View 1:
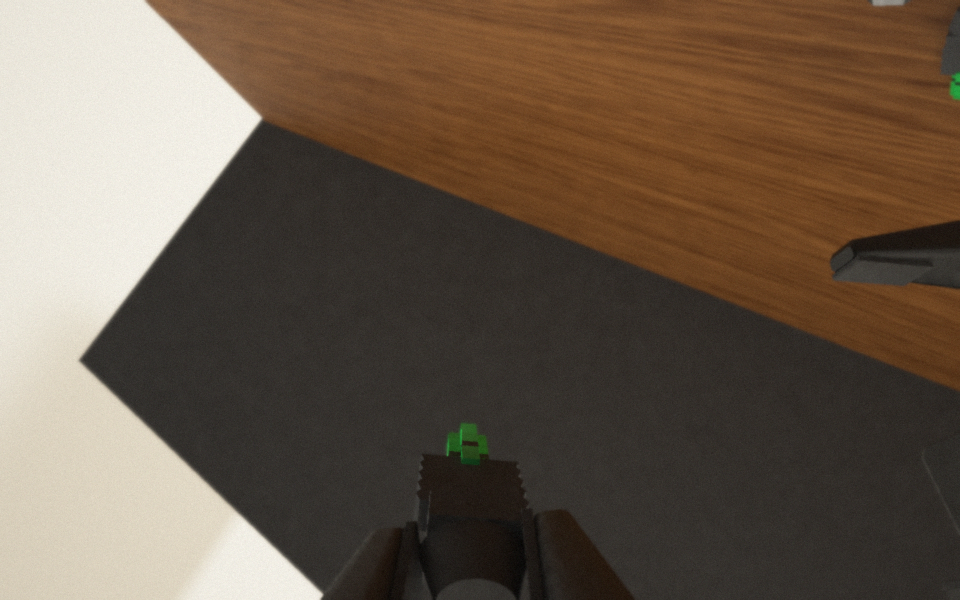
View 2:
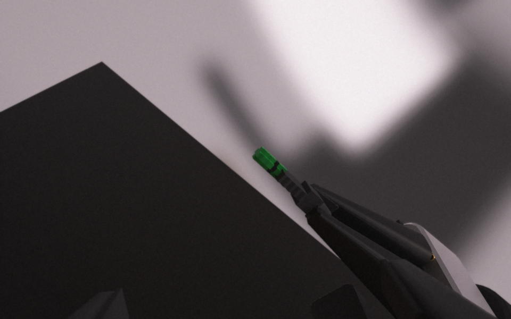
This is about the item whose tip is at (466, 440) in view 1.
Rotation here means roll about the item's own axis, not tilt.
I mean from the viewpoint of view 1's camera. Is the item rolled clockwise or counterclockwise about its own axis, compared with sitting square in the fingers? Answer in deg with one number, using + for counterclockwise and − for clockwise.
-13
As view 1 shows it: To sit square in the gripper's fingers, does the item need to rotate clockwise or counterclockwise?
Counterclockwise
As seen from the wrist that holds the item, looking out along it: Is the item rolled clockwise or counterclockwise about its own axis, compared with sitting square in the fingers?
Clockwise
